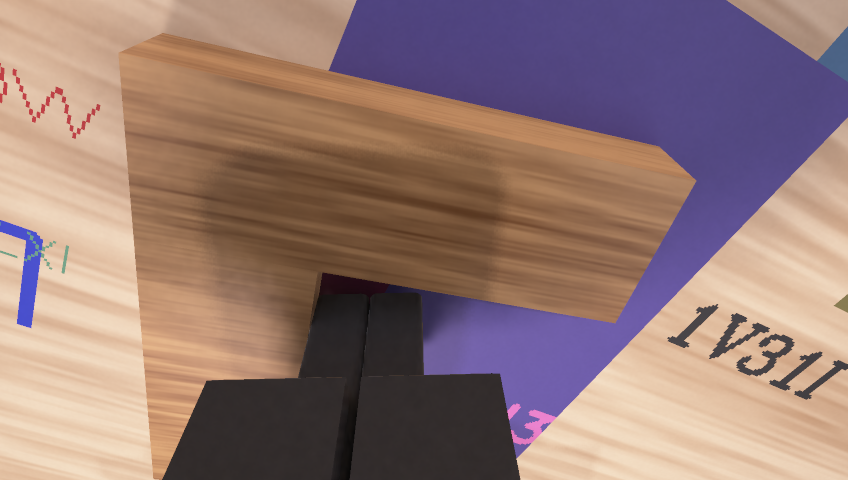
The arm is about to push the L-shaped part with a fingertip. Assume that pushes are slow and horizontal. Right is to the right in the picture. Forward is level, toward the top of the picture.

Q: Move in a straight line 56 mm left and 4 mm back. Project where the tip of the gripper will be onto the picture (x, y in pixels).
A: (105, 350)

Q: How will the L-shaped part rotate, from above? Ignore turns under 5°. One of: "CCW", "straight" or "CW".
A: CW

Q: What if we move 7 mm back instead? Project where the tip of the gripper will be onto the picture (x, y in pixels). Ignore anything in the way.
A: (375, 354)

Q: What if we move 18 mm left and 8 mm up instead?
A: (275, 359)

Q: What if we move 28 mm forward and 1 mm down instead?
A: (365, 211)
